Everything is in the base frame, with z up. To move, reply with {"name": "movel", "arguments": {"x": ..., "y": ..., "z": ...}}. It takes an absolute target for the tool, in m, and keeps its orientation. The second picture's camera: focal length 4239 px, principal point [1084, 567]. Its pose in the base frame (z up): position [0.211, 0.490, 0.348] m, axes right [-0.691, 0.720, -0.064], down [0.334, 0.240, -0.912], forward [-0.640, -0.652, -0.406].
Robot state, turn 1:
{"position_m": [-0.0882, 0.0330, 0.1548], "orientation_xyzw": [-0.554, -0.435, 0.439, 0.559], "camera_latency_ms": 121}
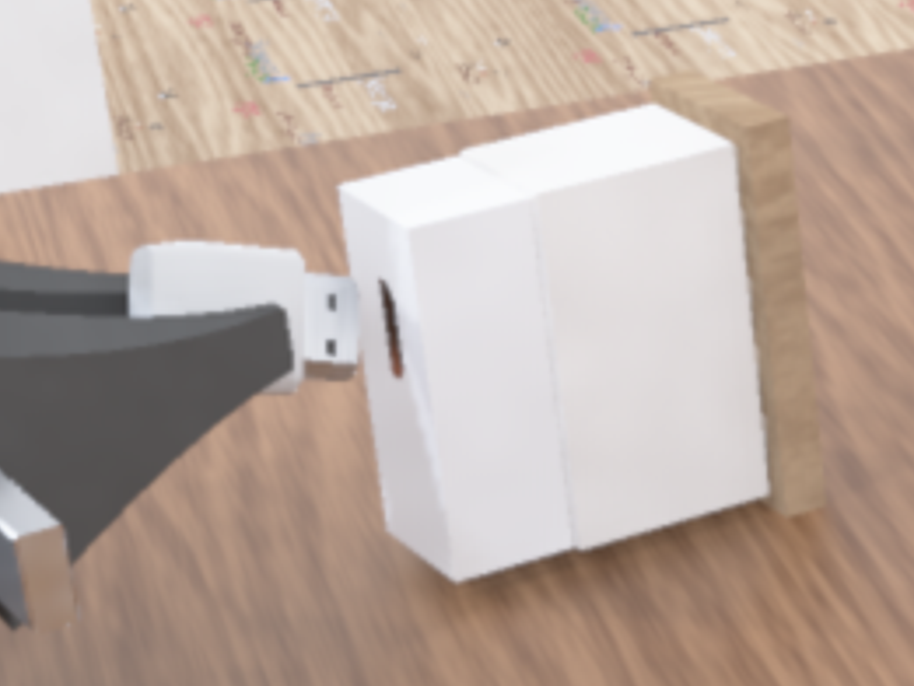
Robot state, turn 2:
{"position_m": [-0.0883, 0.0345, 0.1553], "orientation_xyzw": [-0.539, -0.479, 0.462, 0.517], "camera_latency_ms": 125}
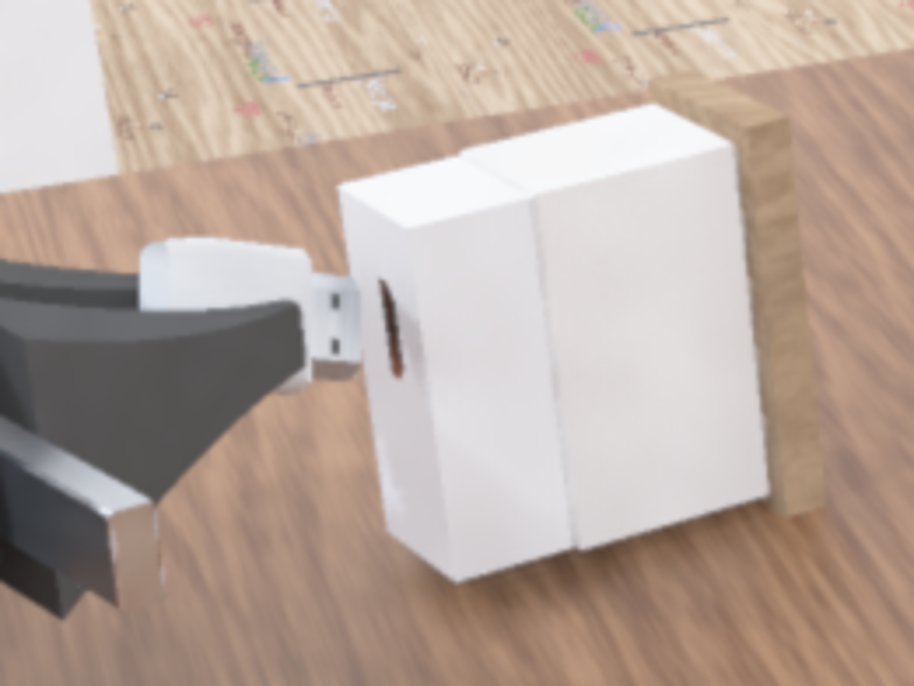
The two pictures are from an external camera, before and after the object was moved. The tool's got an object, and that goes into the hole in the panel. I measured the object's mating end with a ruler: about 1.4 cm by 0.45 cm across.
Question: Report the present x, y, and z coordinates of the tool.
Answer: [-0.0883, 0.0345, 0.1553]
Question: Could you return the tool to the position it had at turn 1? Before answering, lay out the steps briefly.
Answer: Now at [-0.0883, 0.0345, 0.1553]
Move by [0.0001, -0.0015, -0.0005]
x: -0.0883 + 0.0001 = -0.0882
y: 0.0345 - 0.0015 = 0.0330
z: 0.1553 - 0.0005 = 0.1548
=> {"name": "movel", "arguments": {"x": -0.0882, "y": 0.0330, "z": 0.1548}}
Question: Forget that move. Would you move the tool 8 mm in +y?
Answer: {"name": "movel", "arguments": {"x": -0.0883, "y": 0.0425, "z": 0.1553}}
